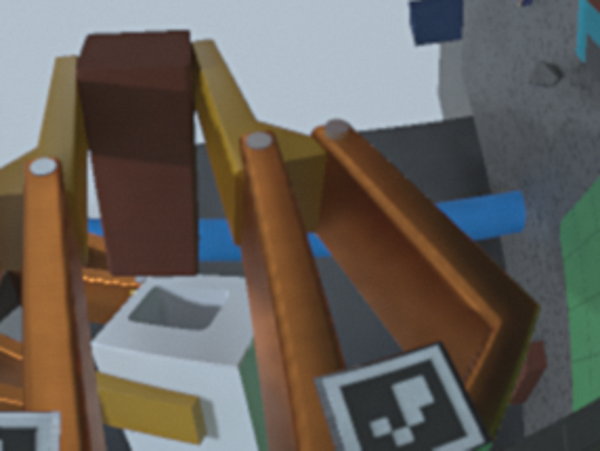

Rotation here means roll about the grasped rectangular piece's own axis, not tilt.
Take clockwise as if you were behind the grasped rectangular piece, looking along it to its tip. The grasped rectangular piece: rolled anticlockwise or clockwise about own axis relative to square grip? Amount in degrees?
10° clockwise
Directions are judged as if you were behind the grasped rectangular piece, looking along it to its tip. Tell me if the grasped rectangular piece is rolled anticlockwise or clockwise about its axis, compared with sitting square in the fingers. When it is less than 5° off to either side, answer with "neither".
Clockwise
